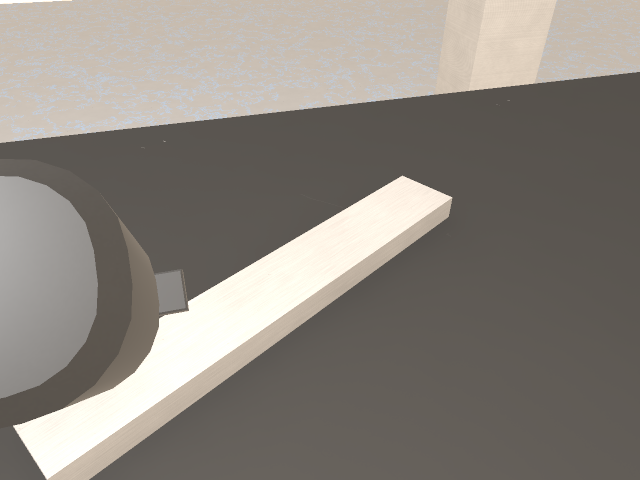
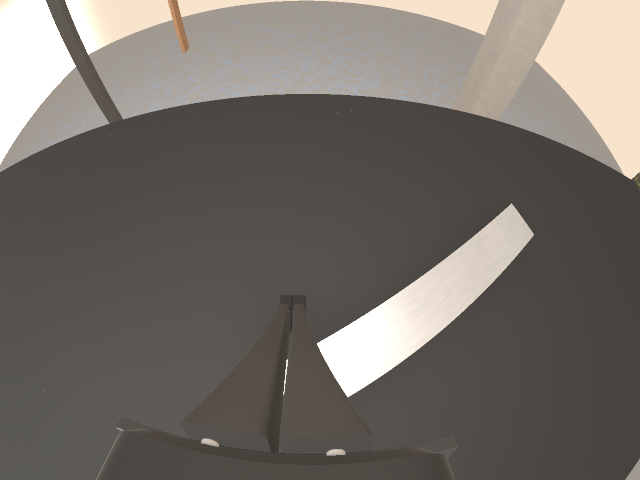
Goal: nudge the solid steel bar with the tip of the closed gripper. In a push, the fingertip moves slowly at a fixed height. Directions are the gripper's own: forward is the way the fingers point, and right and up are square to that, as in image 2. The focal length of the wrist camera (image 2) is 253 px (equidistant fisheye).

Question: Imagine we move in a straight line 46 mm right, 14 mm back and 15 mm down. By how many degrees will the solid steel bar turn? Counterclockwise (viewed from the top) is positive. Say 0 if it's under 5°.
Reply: 14
